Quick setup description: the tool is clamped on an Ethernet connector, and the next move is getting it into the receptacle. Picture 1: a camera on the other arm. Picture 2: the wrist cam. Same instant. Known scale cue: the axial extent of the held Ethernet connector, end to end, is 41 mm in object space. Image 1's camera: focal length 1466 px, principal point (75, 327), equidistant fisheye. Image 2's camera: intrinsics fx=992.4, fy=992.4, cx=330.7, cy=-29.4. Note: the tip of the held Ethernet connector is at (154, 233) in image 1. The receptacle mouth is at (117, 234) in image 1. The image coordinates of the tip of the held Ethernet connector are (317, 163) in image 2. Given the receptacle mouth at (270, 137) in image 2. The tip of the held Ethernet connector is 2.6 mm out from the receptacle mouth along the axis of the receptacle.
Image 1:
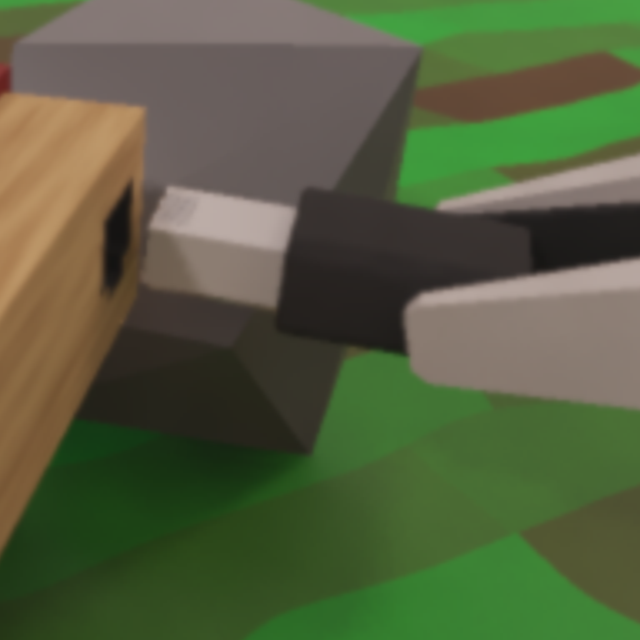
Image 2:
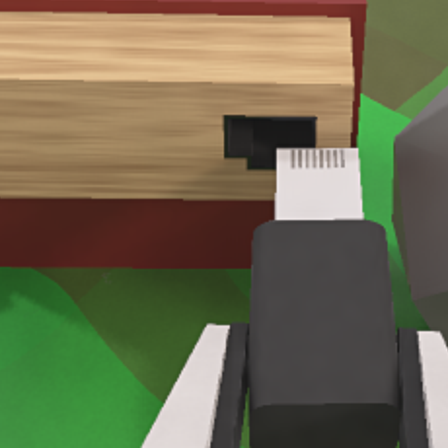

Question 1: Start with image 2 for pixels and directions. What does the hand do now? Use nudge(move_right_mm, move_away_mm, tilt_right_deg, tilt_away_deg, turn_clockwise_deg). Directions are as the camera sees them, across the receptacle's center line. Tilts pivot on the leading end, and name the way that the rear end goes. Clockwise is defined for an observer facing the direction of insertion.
nudge(-6.9, -2.5, -1, -3, 1)
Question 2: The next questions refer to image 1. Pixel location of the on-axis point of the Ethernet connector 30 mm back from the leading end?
(425, 281)
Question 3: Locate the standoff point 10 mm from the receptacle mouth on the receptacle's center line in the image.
(210, 246)
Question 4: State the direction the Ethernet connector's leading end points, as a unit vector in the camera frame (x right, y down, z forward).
[-0.97, -0.18, 0.19]
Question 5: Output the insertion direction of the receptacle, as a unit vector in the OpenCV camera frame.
[-0.97, -0.14, 0.22]
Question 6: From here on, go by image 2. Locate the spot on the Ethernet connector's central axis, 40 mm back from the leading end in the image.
(324, 427)
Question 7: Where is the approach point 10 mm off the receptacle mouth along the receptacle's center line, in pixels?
(267, 187)
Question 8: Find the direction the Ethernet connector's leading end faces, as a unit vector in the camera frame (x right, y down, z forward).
[-0.03, -0.58, 0.81]
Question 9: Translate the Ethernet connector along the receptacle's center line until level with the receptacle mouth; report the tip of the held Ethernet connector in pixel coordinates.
(317, 150)
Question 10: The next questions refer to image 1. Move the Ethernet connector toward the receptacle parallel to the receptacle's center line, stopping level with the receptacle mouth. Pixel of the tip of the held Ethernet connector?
(131, 230)
